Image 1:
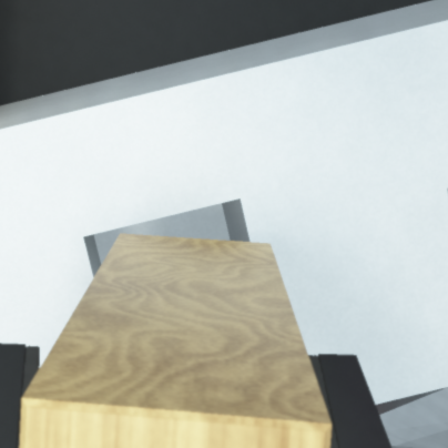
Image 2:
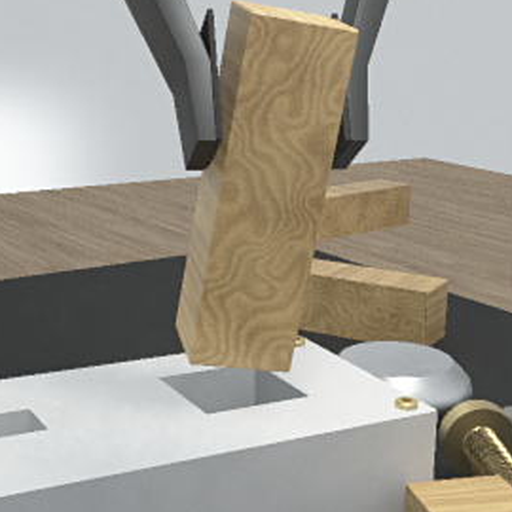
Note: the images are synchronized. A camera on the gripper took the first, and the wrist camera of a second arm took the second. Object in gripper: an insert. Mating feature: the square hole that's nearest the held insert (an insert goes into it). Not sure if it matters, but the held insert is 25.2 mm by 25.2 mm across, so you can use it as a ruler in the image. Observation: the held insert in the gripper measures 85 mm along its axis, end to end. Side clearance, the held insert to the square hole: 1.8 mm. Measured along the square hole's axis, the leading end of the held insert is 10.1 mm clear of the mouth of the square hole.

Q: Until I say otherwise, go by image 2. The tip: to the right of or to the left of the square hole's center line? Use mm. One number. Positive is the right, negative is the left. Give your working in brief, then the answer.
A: Tip at (230, 349), square hole at (232, 386)
Gap along the axis ≈ 10.1 mm
Pushed straight in, it lands at (229, 387)
Its miss has a component of 3.0 px to the left
Scale that way ≈ 3.92 px/mm
Offset = 3.0 / 3.92 = 0.8 mm
Answer: -0.8
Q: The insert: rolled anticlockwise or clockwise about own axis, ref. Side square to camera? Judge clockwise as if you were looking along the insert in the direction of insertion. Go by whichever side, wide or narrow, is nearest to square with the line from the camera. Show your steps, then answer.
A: Across its tip, its midline runs from (184, 345) to (276, 353)
Square to the camera, that would run from (183, 341) to (277, 357)
So it's rolled about 14° anticlockwise
Answer: Anticlockwise
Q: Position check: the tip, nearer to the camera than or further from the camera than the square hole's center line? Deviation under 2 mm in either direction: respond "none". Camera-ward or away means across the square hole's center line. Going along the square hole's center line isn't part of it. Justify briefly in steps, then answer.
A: Image 2: tip at (230, 349), square hole at (232, 386)
Image 1: tip at (190, 311), square hole at (179, 293)
Let g be the gap along the axis, d the offset away from image 2's camera, and s the offset to the right in image 2
s ≈ -0.8 mm
In image 2 it looks 9.4 mm out along the axis: 0.94 g + 0.34 d = 9.4
In image 1 it looks 3.4 mm out along the axis: 0.32 g + 0.81 d - 0.5 s = 3.4
Solving: g = 10.1 mm, d = -0.3 mm
Answer: none
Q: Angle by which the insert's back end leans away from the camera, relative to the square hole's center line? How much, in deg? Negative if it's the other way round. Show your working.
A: If it were straight, the insert would be seen about 72° from end-on
It's seen about 69° from end-on
Its back end leans 72 - 69 = 3° nearer to the camera, so its tip points further from the camera
Answer: -3
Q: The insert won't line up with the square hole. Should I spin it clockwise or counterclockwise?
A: Spin it 16° counterclockwise.
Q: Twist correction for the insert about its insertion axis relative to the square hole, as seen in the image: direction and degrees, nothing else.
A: counterclockwise 16°
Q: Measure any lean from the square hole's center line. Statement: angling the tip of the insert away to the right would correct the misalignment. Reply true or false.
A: true
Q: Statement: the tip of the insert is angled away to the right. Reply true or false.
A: false
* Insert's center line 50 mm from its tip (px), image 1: (180, 413)
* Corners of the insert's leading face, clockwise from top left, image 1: (123, 236), (266, 245), (257, 386), (116, 375)
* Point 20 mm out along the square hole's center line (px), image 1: (192, 332)
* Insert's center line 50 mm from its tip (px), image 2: (266, 159)
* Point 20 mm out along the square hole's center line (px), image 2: (234, 311)
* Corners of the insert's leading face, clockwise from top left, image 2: (177, 327), (266, 336), (286, 372), (191, 364)
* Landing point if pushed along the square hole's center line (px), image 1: (184, 292)
